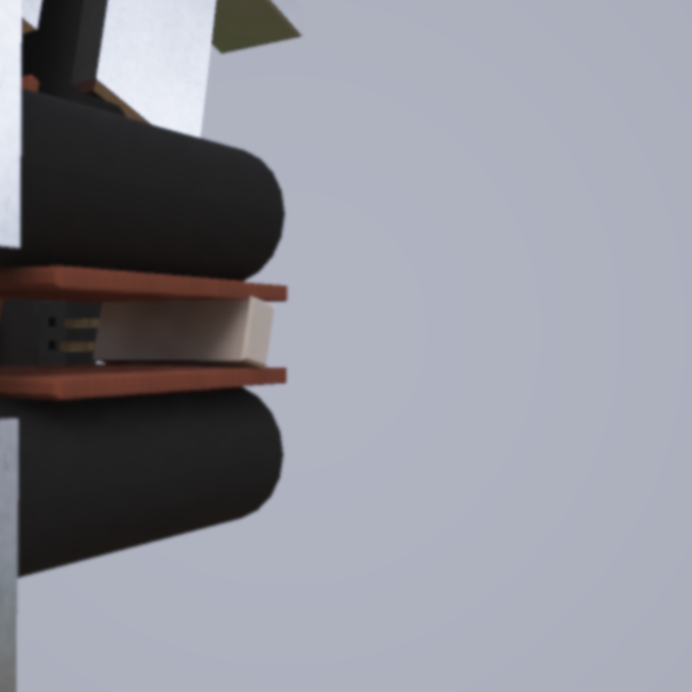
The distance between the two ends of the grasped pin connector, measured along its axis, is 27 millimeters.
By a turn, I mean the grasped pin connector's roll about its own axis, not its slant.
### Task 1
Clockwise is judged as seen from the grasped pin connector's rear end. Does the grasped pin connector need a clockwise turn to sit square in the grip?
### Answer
No

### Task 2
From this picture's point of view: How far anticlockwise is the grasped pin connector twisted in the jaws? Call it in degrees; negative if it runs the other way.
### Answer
-13

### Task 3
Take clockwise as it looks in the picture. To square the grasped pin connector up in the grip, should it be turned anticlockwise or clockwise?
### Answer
Anticlockwise
